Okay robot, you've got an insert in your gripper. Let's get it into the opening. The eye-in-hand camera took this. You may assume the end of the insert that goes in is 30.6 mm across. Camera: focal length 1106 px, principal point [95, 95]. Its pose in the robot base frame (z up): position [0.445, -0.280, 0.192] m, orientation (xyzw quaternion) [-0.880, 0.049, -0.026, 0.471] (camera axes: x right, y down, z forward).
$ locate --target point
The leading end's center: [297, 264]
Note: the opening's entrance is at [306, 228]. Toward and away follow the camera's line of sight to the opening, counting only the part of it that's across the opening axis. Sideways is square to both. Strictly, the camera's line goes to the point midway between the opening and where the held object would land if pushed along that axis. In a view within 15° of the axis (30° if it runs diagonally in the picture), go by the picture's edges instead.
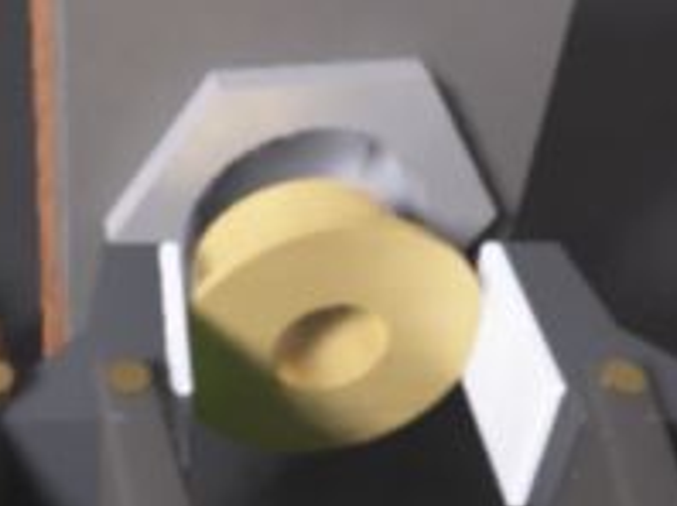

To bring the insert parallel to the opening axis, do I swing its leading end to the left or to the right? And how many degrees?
0 degrees

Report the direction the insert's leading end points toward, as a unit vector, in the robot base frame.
[0.00, 1.00, 0.00]

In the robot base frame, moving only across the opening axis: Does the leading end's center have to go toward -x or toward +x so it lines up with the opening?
+x

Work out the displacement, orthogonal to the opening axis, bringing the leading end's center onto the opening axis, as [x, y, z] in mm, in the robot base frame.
[3.2, 0.0, 0.5]

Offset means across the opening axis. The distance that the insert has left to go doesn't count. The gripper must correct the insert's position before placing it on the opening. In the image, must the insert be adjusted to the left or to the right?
To the right

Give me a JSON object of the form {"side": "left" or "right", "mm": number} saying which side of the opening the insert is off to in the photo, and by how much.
{"side": "left", "mm": 3.1}

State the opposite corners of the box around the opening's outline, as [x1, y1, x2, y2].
[198, 139, 413, 308]

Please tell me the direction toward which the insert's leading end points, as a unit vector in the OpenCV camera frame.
[-0.11, -0.55, 0.83]

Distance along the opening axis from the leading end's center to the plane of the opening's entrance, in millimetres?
7.1 mm

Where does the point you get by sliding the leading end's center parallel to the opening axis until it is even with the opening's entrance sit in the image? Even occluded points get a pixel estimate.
[284, 232]

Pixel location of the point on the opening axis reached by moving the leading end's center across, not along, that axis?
[319, 260]
